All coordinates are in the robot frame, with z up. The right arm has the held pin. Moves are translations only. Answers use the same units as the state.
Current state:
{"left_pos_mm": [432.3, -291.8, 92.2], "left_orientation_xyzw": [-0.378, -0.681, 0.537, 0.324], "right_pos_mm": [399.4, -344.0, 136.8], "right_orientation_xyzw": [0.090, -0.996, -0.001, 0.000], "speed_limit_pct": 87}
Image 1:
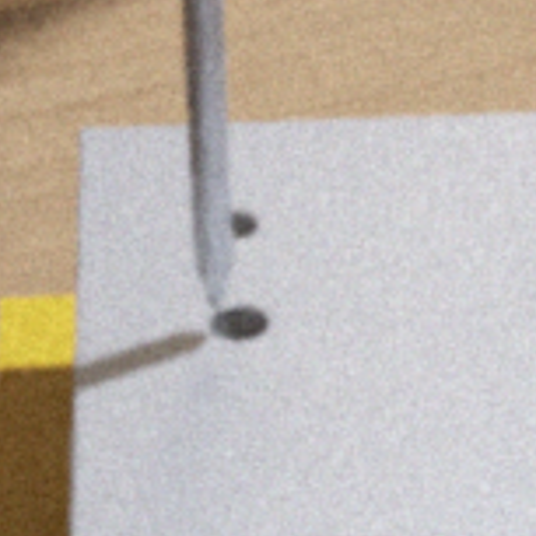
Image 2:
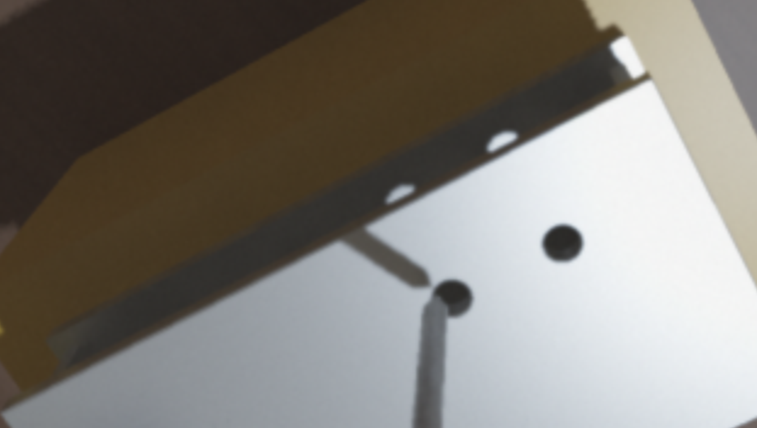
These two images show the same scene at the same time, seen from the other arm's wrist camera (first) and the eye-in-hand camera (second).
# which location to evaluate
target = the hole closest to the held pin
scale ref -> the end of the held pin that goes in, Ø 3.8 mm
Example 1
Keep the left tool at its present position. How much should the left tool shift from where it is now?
[0.0, 0.0, 0.0]

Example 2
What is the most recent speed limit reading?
87%
